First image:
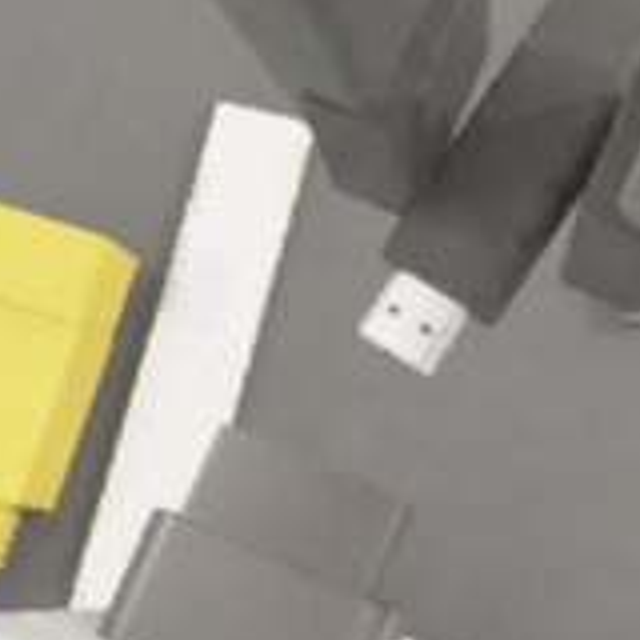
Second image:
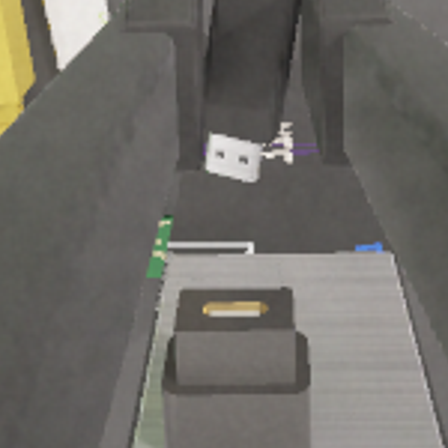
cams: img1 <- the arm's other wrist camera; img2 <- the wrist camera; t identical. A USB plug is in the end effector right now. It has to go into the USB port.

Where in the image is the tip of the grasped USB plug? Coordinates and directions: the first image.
(393, 353)
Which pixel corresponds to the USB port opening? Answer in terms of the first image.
(322, 464)
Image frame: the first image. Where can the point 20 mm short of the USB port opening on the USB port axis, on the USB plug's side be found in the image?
(422, 238)
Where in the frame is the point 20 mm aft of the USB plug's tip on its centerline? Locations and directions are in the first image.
(511, 175)
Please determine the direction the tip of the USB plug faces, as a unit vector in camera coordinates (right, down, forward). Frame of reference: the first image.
[-0.55, 0.82, -0.15]
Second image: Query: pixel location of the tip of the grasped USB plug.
(230, 174)
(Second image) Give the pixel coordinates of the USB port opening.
(235, 308)
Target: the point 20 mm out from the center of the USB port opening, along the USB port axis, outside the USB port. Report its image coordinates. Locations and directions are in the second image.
(230, 172)
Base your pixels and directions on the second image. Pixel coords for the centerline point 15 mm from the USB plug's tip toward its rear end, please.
(245, 80)
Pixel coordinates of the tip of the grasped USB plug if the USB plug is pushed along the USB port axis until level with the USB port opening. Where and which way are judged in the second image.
(233, 246)
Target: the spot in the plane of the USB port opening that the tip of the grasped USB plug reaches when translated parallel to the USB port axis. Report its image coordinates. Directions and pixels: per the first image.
(340, 474)
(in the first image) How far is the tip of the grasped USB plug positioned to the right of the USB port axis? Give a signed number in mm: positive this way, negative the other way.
1.7
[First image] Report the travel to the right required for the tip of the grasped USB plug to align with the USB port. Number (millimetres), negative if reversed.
-1.7
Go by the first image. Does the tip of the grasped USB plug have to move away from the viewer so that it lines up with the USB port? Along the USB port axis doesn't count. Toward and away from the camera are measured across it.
No
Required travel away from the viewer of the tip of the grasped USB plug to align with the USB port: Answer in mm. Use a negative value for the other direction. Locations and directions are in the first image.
-16.7
